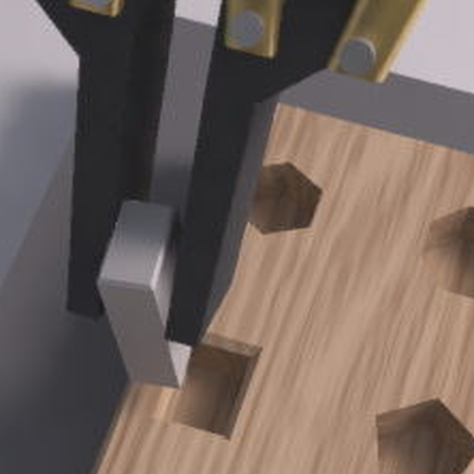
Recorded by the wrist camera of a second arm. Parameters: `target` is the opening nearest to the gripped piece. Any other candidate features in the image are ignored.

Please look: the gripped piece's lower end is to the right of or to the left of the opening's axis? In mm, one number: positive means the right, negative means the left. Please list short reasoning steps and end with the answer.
Lower end at (166, 348), opening at (207, 382)
Gap along the axis ≈ 5.8 mm
Pushed straight in, it lands at (165, 366)
Its miss has a component of 42.3 px to the left
Scale that way ≈ 5.55 px/mm
Offset = 42.3 / 5.55 = 7.6 mm
=> -7.6

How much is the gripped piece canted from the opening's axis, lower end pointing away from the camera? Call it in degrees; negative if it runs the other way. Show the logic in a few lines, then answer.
Lower end at (166, 348)
30 mm back along its center line: (140, 254)
If it were straight, that would be at (167, 241)
The difference has a component of 12.6 px nearer to the camera
At about 5.25 px/mm, that's 12.6 / 5.25 = 2.4 mm
Its rear end leans asin(2.4 / 30) = 5° that way, so its lower end points further from the camera
=> 5

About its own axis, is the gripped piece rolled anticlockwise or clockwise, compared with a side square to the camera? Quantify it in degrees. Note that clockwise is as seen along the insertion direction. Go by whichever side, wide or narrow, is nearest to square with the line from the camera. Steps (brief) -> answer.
Across its lower end, its midline runs from (144, 345) to (187, 352)
Square to the camera, that would run from (144, 354) to (187, 342)
So it's rolled about 28° clockwise
=> 28° clockwise

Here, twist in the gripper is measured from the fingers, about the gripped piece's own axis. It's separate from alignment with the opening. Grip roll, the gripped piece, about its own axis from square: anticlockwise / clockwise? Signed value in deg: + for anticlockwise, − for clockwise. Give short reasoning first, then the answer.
Across its lower end, its midline runs from (144, 345) to (187, 352)
Square in the fingers, that would run from (145, 343) to (187, 353)
So it's rolled about 4° anticlockwise
=> 4

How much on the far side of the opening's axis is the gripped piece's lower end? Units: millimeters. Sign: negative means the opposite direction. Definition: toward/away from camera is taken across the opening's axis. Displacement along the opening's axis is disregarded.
3.0

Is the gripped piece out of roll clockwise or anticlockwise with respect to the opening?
Anticlockwise

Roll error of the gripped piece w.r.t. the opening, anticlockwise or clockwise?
Anticlockwise

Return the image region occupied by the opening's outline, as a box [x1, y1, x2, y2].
[162, 335, 252, 431]

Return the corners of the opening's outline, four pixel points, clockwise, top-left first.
(192, 335), (252, 352), (223, 431), (162, 413)

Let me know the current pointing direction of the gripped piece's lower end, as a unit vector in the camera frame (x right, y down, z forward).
[0.11, 0.33, 0.94]

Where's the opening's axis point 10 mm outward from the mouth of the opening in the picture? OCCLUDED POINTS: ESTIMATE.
(209, 351)

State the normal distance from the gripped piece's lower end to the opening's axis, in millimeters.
8.2
